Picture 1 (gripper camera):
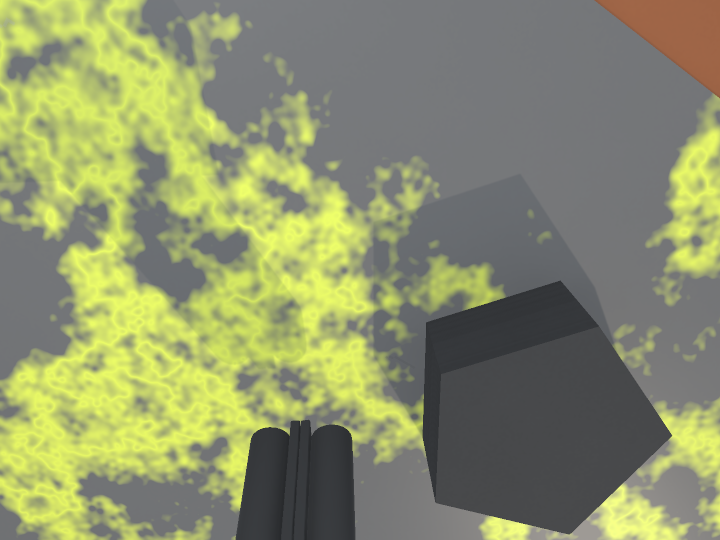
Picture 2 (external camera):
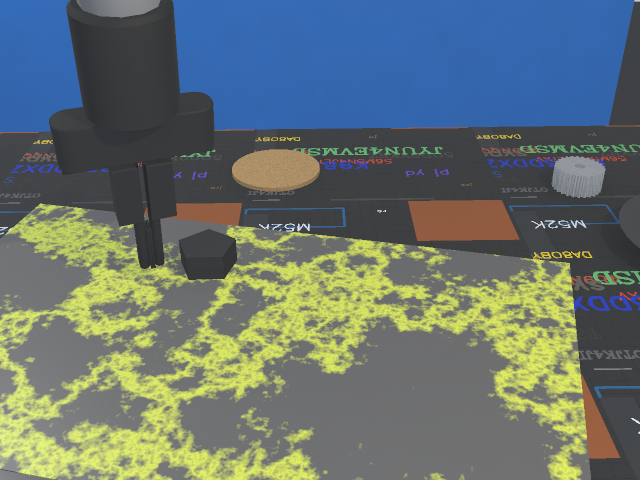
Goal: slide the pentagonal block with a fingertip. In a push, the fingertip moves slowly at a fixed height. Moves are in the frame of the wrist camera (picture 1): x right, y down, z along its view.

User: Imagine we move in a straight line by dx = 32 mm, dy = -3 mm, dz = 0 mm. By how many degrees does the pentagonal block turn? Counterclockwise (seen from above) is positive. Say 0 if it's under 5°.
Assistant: 0

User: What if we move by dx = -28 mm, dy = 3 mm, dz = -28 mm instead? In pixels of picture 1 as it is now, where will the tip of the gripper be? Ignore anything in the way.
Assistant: (88, 519)
